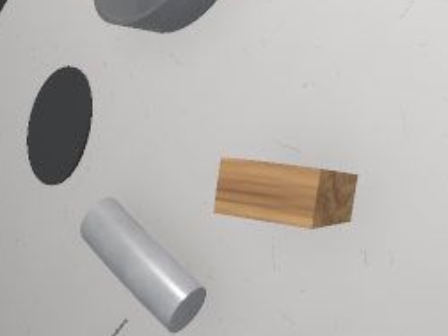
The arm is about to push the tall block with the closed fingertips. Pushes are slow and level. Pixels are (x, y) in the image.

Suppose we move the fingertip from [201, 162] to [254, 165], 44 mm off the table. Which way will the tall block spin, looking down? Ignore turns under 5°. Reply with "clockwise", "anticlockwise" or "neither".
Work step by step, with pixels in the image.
In the image, it goes mostly right.
The center of mass is at [289, 191]. Projected to the push's height, it's at [280, 191].
The push's line passes above the center of mass.
Pushing right, above the center of mass, turns it clockwise.
Answer: clockwise
